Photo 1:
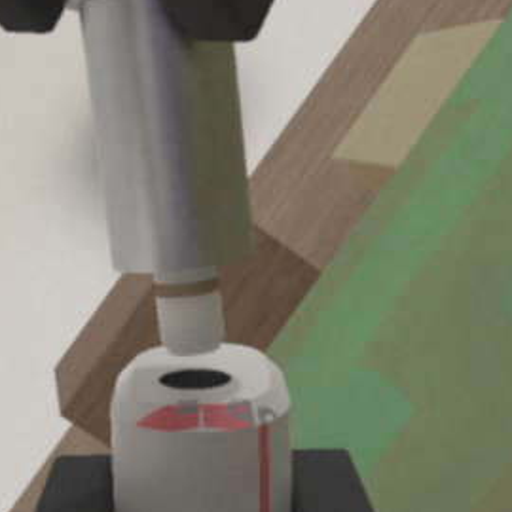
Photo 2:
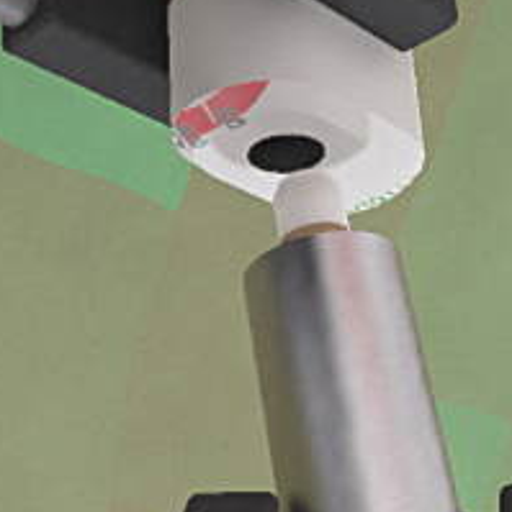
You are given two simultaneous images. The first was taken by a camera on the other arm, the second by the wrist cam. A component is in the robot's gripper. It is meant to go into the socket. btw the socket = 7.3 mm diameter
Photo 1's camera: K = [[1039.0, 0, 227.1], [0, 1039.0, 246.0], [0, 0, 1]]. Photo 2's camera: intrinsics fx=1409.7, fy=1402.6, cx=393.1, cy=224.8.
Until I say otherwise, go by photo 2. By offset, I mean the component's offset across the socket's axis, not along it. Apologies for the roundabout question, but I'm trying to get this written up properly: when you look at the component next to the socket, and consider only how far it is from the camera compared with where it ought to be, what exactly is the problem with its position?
It's too far from the camera
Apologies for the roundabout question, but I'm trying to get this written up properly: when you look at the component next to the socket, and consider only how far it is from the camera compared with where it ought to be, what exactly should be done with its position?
Move it closer to the camera
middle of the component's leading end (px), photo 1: (194, 350)
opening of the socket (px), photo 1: (195, 378)
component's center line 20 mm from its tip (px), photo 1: (171, 152)
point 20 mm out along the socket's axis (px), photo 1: (191, 178)
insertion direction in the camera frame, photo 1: [0.02, 0.99, 0.16]
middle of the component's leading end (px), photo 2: (304, 183)
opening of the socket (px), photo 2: (286, 154)
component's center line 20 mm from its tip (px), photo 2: (343, 379)
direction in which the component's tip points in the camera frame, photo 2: [-0.20, -0.86, 0.46]
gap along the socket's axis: 2 mm
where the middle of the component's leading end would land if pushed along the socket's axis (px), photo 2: (303, 162)
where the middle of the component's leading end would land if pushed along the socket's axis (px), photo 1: (194, 372)
